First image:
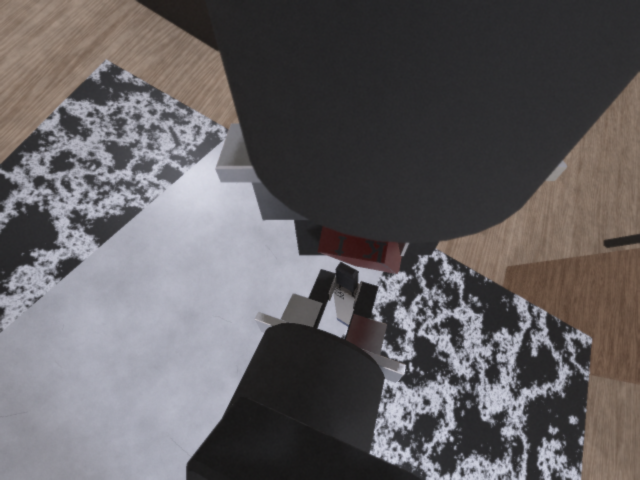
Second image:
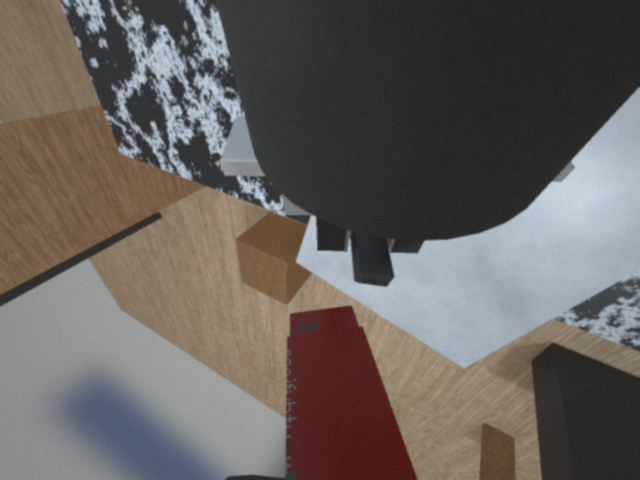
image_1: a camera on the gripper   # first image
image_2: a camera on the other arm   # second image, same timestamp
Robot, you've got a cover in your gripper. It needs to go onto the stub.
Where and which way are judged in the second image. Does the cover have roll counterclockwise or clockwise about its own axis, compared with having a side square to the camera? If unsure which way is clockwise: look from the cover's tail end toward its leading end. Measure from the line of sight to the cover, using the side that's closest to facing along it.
clockwise
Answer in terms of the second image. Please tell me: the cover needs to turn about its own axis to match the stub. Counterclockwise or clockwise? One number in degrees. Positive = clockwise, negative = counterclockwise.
+17
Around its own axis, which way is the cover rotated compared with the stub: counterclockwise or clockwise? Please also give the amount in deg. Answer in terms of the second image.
counterclockwise, 17 degrees
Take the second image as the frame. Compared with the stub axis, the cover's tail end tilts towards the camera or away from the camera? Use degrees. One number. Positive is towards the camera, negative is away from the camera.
+24
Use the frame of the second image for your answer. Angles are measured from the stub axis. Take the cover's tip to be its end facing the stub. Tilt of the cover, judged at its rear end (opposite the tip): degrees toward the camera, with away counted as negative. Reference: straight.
24°
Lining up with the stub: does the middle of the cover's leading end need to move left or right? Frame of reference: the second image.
right
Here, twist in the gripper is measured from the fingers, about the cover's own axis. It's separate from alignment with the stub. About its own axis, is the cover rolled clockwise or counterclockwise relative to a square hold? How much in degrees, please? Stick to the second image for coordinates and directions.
clockwise, 12 degrees
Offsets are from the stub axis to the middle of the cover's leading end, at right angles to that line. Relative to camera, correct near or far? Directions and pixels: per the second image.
Near
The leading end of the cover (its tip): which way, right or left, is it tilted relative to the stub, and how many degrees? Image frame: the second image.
Left, 9°
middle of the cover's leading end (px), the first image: (381, 256)
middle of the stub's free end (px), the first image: (346, 268)
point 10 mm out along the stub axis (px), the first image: (346, 262)
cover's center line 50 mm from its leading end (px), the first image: (368, 244)
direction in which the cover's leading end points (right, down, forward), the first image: [0.33, 0.17, 0.93]
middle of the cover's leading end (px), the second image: (322, 325)
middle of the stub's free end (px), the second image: (374, 282)
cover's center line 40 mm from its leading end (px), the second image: (340, 435)
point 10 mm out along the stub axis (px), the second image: (378, 305)
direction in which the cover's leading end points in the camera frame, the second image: [-0.10, -0.39, 0.91]
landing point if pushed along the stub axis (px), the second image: (322, 293)
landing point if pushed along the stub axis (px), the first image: (379, 266)
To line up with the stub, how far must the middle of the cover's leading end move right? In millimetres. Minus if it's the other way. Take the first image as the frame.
-21.5
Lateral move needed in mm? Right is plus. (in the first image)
-21.5 mm
